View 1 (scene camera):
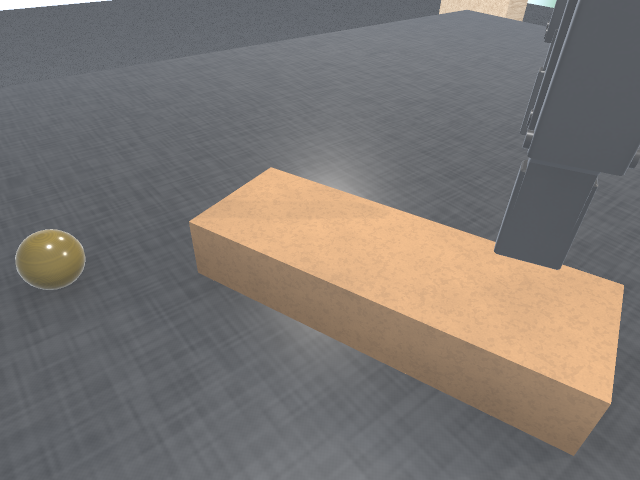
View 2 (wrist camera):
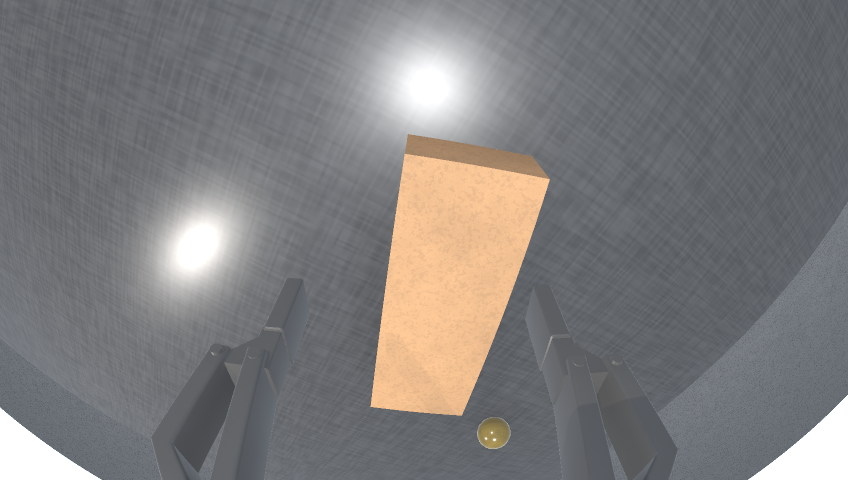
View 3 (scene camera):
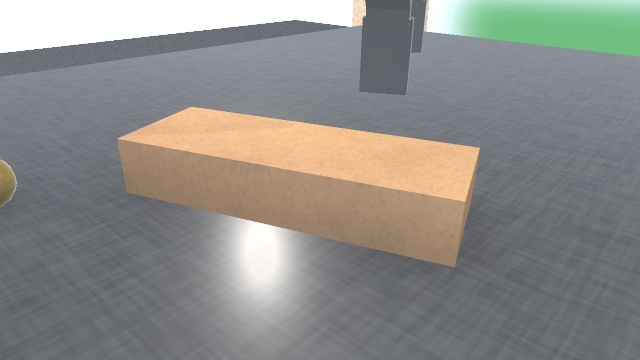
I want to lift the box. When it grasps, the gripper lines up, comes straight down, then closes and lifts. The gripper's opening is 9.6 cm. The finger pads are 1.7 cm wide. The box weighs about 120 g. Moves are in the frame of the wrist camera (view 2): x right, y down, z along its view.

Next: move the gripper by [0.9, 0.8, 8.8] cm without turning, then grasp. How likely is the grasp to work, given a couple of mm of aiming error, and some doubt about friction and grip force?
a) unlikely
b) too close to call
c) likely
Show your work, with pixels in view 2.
Open fingertips: [360, 289] and [506, 292]
Their height above the table: 0.7 cm
Way in: clear.
The fingers overlap it by 2.8 cm from their tips.
Width at the pads: 7.2 cm
Once gripped, the pads press on it about 5° from head-on.
Weight: about 120 g
Center of mass: [440, 302], 0.1 cm horizontally from the middle of where it's gripped
The pads can hold that.
Answer: c
